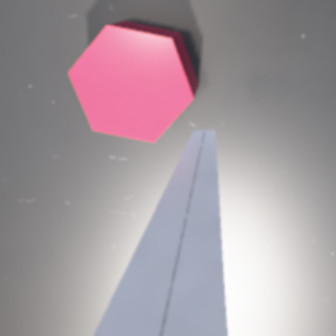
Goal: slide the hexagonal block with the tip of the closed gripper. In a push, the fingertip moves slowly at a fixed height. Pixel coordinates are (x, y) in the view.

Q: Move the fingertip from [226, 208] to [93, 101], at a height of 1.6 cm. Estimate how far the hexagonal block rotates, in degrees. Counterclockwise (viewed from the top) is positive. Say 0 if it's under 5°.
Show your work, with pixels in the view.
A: In the view, it goes mostly left.
The center of mass is at [138, 79]. Projected to the push's height, it's at [135, 82].
The push's line passes below the center of mass.
Pushing left, below the center of mass, turns it clockwise.
Answer: -22
